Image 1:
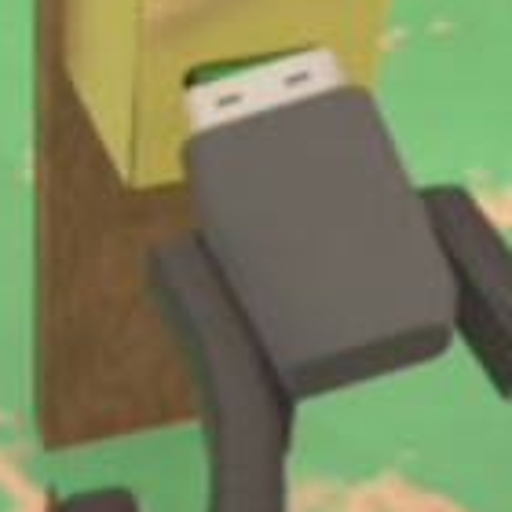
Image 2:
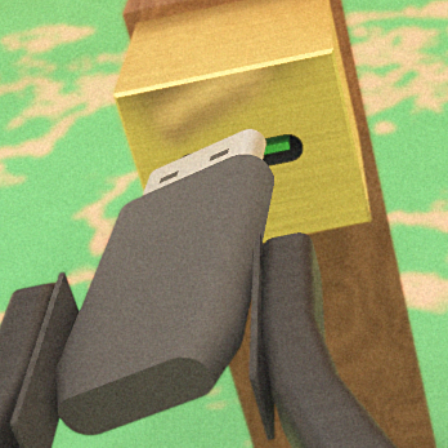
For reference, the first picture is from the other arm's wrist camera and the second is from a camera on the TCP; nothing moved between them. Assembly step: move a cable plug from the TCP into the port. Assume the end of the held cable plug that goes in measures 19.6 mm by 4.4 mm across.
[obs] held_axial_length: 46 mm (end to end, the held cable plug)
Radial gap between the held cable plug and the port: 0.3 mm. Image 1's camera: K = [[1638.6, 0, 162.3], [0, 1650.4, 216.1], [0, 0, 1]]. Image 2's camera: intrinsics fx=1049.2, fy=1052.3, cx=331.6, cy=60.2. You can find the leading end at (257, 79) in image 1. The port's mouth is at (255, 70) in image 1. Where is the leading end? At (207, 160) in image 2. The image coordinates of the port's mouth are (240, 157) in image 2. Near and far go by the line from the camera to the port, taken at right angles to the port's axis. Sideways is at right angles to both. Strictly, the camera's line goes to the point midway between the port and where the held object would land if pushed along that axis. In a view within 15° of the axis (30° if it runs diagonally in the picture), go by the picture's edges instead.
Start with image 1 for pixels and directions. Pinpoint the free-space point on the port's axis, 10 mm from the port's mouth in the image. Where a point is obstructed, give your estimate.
(284, 115)

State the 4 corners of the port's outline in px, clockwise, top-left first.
(183, 66), (327, 43), (323, 74), (181, 98)

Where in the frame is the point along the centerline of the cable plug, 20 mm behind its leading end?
(299, 191)

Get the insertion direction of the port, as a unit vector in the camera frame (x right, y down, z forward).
[-0.33, -0.62, 0.71]

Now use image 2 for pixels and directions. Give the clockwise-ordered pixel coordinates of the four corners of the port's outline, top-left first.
(174, 156), (298, 131), (305, 158), (182, 183)

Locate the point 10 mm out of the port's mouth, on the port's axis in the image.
(238, 190)

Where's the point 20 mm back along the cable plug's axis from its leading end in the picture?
(180, 247)

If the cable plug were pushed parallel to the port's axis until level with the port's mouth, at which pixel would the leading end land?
(210, 134)

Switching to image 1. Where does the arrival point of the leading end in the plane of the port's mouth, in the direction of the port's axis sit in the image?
(232, 41)

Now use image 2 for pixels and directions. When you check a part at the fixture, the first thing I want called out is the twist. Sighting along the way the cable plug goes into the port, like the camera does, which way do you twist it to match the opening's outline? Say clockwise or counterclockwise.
clockwise

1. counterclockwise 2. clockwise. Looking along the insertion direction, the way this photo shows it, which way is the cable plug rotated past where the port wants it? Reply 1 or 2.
1

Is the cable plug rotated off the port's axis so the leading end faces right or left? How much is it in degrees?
6 degrees right

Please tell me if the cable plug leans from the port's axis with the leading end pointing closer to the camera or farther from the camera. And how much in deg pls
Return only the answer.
7 degrees closer

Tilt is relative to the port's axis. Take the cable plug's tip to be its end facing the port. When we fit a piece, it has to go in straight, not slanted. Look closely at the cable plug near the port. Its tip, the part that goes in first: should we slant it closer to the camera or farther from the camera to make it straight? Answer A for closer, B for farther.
B

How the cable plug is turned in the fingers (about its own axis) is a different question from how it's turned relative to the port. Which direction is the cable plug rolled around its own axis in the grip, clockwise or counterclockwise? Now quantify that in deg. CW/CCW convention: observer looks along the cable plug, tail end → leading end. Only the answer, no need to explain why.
18 degrees counterclockwise

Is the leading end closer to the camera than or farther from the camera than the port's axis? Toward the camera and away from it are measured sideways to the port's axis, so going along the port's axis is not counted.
Closer

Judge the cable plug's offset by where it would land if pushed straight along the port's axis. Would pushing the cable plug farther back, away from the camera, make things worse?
No
